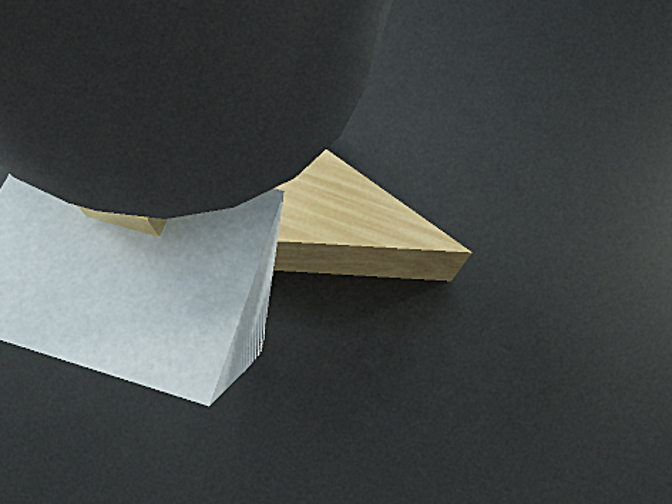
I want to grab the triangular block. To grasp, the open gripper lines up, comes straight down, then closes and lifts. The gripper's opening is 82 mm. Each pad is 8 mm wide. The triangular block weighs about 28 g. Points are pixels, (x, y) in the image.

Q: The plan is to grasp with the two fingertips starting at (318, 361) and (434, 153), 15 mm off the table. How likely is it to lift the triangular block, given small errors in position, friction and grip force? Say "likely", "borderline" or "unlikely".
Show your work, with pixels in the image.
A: Way in: clear.
The fingers overlap it by 13 mm from their tips.
Width at the pads: 18 mm
Once gripped, the pads press on it about 20° from head-on.
Weight: about 28 g
Center of mass: (322, 217), 22 mm horizontally from the middle of where it's gripped
The pads can hold that.
Answer: likely
